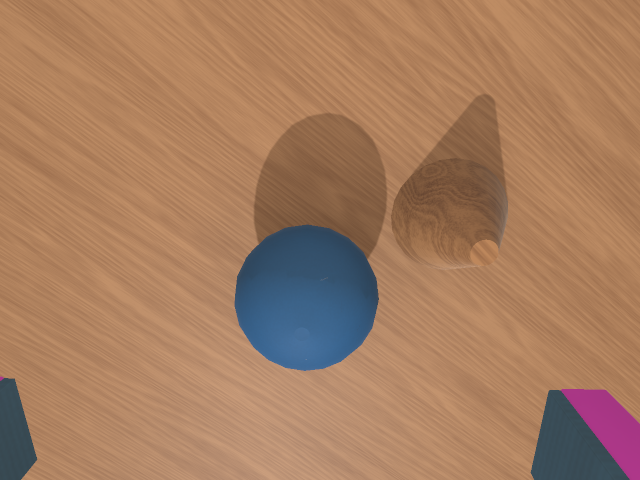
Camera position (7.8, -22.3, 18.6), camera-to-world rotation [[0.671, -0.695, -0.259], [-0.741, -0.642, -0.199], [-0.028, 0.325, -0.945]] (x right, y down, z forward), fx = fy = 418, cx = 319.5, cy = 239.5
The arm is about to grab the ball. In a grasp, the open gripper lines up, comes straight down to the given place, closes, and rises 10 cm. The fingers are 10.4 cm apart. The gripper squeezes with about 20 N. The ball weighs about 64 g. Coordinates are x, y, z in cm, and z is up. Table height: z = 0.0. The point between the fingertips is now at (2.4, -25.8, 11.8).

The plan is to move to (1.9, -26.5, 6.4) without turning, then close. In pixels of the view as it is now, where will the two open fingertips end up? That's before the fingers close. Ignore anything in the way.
(149, 321) and (460, 327)

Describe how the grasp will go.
The fingers miss it, and close on air.
